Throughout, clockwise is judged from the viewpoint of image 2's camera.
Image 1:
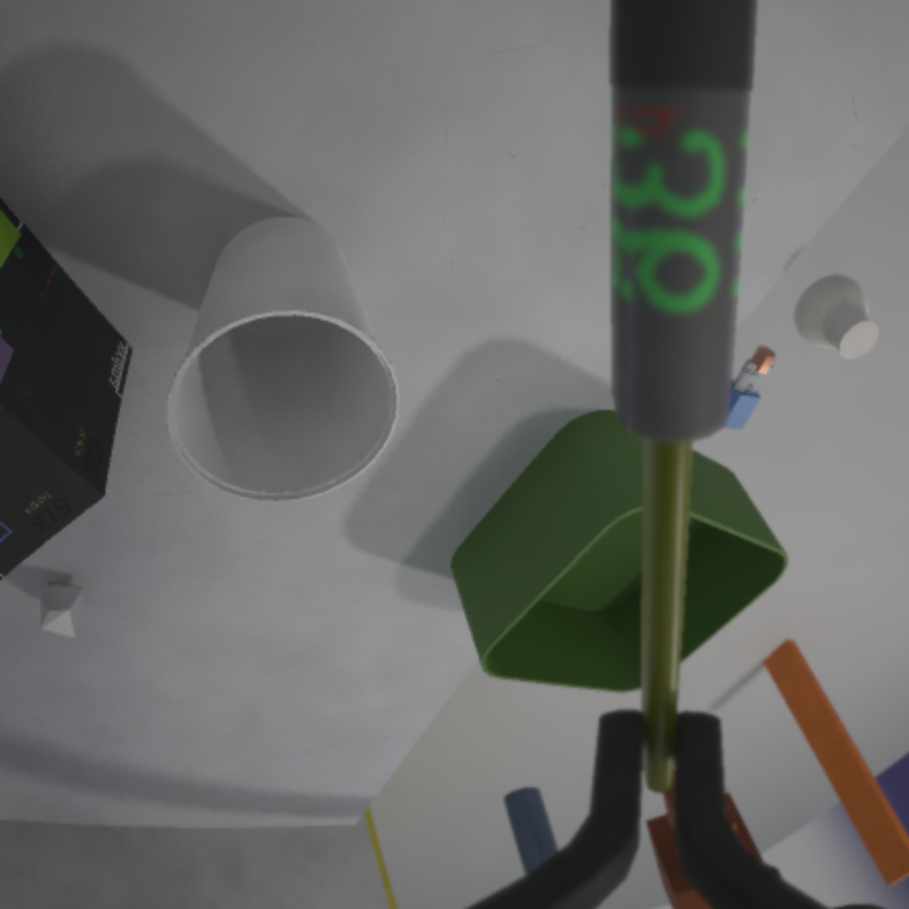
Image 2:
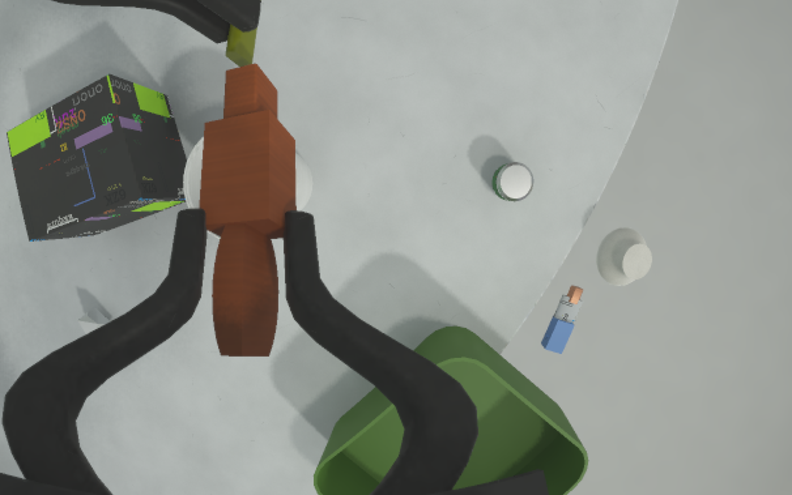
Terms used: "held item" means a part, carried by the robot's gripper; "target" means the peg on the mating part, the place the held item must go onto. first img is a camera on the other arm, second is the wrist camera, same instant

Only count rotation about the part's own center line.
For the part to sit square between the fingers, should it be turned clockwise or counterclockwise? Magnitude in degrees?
Clockwise, 25 degrees

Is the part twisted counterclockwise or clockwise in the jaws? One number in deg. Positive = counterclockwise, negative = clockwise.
25
